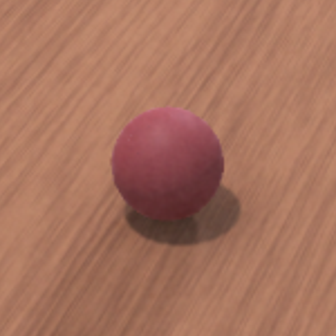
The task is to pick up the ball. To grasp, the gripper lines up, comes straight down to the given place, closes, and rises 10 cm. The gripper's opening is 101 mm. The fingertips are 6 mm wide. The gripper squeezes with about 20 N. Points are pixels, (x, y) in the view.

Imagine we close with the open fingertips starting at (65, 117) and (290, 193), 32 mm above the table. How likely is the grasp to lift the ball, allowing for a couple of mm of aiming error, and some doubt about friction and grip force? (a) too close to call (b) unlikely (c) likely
a
